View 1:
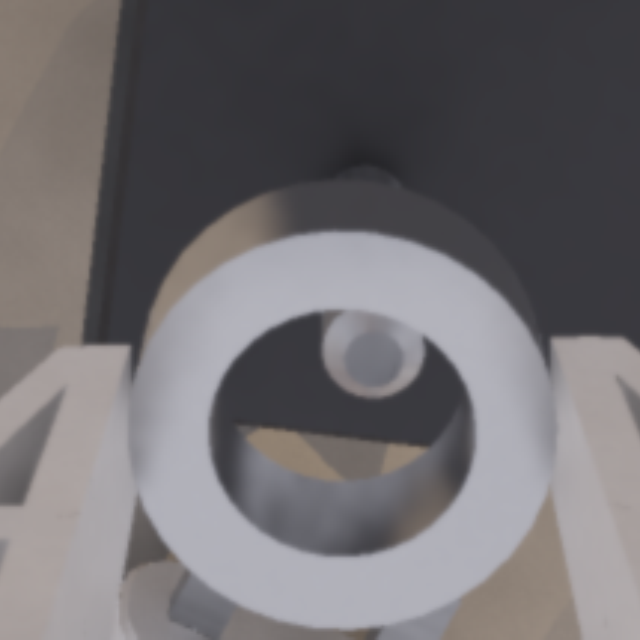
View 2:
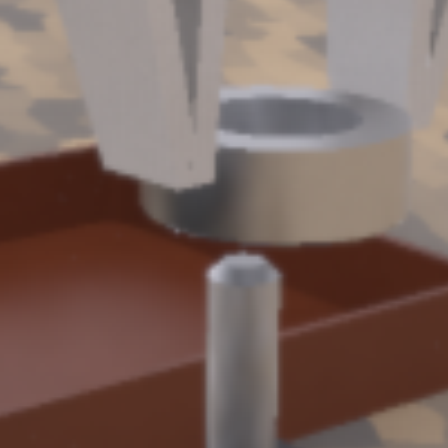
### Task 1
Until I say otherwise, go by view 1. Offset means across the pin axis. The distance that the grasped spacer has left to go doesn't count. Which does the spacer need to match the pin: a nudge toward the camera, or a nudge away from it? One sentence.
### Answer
It needs a nudge away from the camera.
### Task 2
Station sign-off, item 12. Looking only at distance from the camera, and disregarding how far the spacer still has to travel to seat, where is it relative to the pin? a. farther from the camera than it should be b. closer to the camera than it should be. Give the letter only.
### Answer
b
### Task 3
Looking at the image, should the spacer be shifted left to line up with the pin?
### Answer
No
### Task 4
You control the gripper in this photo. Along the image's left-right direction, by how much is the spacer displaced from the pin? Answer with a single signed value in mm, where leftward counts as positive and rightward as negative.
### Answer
+2.1 mm
